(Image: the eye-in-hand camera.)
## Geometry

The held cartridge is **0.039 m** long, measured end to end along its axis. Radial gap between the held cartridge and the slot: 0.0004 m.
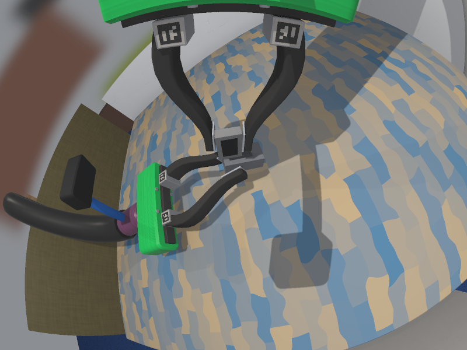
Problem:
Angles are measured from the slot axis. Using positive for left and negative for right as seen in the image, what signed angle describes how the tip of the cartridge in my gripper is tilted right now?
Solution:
-3°
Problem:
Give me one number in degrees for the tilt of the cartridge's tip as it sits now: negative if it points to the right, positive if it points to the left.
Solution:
-3°
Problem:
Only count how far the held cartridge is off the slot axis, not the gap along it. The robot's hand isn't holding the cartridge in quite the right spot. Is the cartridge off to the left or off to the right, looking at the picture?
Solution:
It's off to the left.
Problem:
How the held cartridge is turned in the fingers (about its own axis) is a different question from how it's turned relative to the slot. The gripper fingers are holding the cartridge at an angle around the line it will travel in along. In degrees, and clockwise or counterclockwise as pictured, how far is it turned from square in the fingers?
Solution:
9 degrees, counterclockwise
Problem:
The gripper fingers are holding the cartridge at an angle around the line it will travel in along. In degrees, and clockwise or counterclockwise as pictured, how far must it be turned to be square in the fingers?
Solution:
9 degrees, clockwise
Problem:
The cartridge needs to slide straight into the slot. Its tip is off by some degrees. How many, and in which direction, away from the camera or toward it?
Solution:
7 degrees, away from the camera.
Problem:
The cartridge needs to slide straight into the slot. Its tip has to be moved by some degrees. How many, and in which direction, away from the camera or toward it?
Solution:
7 degrees, toward the camera.
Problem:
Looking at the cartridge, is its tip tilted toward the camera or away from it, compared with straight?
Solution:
away
